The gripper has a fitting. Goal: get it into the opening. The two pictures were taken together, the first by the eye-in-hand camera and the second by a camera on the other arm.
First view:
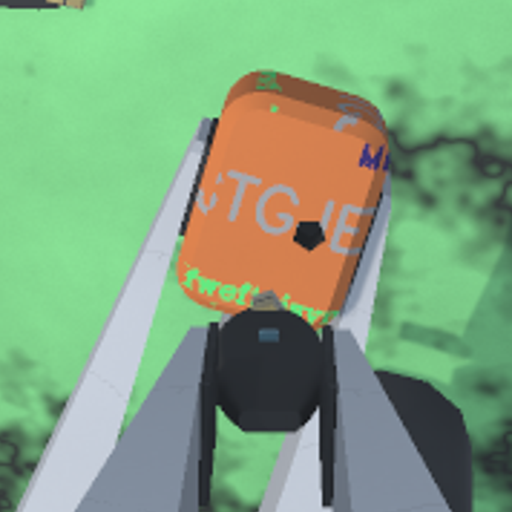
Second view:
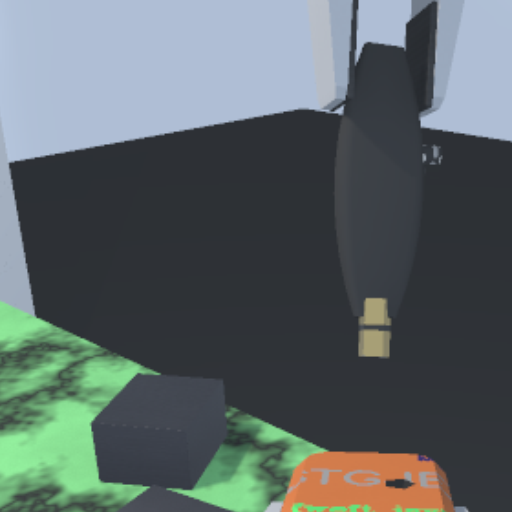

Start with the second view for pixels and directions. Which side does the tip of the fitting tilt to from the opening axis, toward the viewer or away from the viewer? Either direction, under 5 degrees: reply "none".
toward
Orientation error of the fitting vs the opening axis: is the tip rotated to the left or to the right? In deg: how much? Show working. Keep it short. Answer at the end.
Tip at [373, 356]
50 mm back along its center line: [383, 62]
If it were straight, that would be at [383, 46]
The difference has a component of 0.8 px to the left
At about 6.09 px/mm, that's 0.8 / 6.09 = 0.1 mm
Its tail end leans asin(0.1 / 50) = 0° that way
So: 0 degrees
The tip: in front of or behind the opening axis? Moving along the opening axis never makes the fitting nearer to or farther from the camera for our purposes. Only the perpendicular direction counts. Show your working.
The second view: tip at [373, 356], opening at [399, 483]
The first view: tip at [266, 306], opening at [309, 235]
Let g be the gap along the axis, d the offset away from the second view's camera, and s the offset to the right in the second view
s ≈ -5.1 mm
In the second view it looks 20.7 mm out along the axis: 0.95 g + 0.31 d + 0.01 s = 20.7
In the first view it looks 10.8 mm out along the axis: 0.37 g - 0.89 d + 0.25 s = 10.8
Solving: g = 23.1 mm, d = -4.0 mm
So: in front
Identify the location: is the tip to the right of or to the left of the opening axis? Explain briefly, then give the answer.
Tip at [373, 356], opening at [399, 483]
Gap along the axis ≈ 23.1 mm
Pushed straight in, it lands at [369, 489]
Its miss has a component of 29.5 px to the left
Scale that way ≈ 5.79 px/mm
Offset = 29.5 / 5.79 = 5.1 mm
So: left
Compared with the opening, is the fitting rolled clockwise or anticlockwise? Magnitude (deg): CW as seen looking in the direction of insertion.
15 degrees anticlockwise
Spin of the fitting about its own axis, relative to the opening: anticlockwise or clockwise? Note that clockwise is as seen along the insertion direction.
anticlockwise
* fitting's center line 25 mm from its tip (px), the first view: [267, 352]
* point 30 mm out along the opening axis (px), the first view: [305, 312]
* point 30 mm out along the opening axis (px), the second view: [405, 313]
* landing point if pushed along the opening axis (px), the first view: [272, 247]
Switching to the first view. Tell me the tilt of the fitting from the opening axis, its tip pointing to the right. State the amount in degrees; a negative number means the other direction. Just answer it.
-2
